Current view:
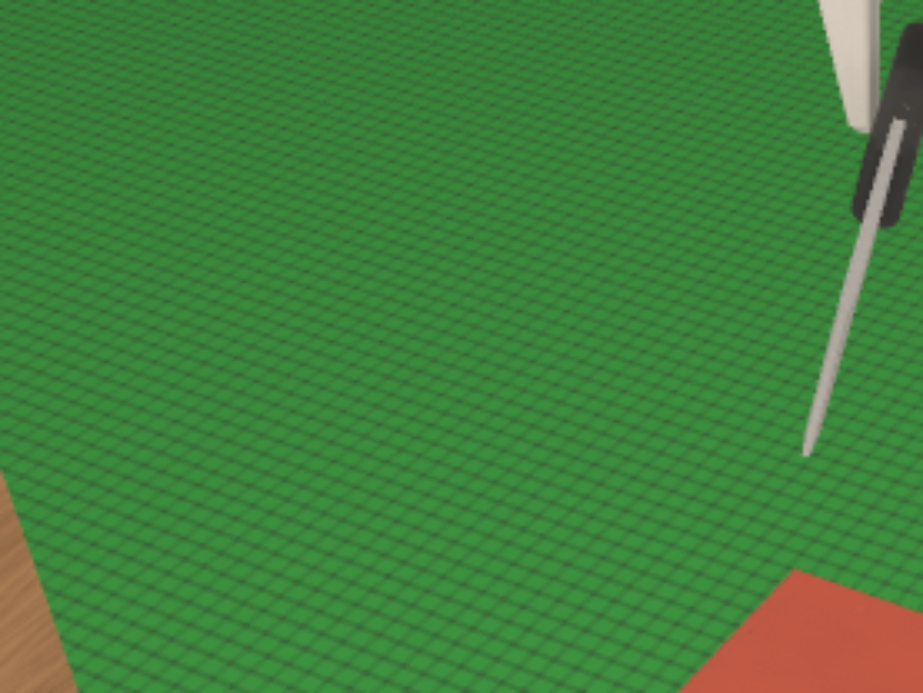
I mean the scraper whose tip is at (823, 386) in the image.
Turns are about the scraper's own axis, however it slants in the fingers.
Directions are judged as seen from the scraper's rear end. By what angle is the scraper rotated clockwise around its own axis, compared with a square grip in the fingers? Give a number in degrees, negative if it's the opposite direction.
-15

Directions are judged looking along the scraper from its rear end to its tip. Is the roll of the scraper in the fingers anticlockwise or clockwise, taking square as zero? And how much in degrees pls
anticlockwise, 15°

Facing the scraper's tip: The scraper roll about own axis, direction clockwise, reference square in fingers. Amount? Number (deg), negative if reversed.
15
